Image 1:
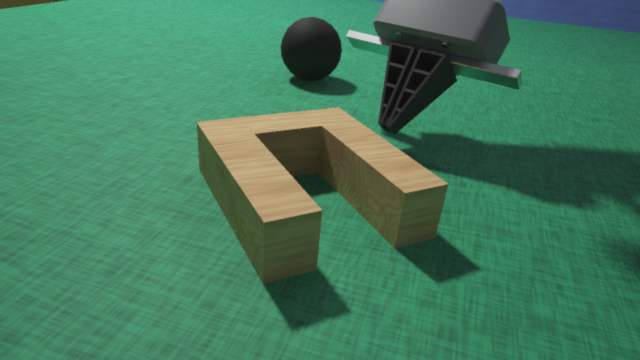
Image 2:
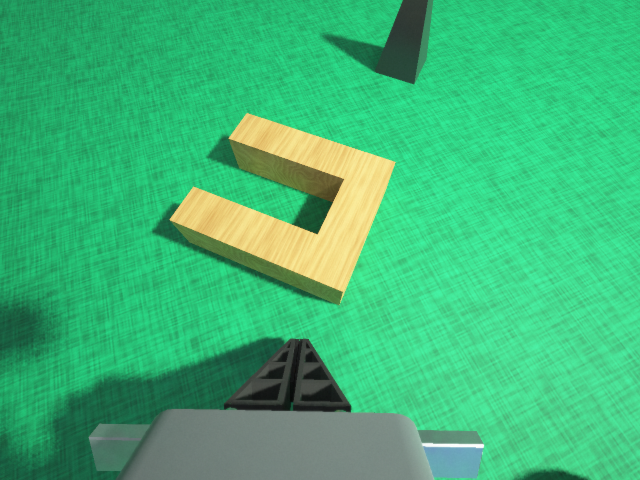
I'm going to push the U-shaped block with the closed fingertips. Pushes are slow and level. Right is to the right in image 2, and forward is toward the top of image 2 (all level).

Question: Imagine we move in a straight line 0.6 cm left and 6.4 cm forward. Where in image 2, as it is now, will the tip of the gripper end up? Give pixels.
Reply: (292, 234)

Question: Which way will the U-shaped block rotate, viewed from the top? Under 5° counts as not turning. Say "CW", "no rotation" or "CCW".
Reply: no rotation
